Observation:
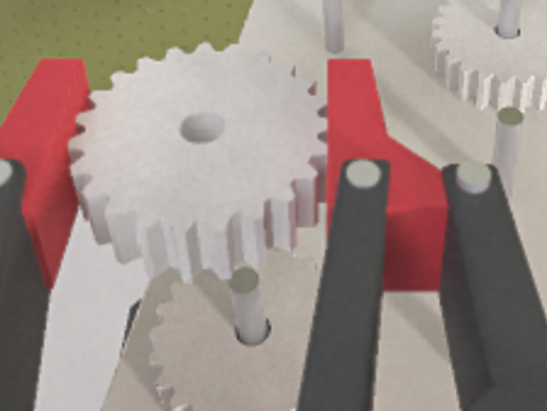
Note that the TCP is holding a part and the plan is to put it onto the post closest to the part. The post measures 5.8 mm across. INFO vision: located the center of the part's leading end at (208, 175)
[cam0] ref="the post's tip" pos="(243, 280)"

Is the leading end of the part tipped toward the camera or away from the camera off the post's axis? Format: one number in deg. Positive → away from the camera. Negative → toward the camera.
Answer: -1
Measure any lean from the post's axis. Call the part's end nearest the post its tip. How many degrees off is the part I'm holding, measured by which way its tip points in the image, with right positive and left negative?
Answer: -3°
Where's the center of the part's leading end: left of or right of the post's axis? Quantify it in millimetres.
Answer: 2.6 mm left
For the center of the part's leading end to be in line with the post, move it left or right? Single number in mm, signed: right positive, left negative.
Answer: 2.6
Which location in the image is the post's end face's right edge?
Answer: (259, 276)
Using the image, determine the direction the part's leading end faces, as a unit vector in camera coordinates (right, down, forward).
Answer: [0.00, 0.79, 0.61]
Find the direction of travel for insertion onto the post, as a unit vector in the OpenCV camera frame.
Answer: [0.04, 0.77, 0.64]
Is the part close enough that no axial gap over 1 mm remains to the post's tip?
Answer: no
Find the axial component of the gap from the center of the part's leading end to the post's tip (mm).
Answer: 29.9
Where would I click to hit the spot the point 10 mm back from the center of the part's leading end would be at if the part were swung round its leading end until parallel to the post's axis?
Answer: (200, 134)
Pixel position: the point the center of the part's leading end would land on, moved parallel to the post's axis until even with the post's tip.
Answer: (229, 279)
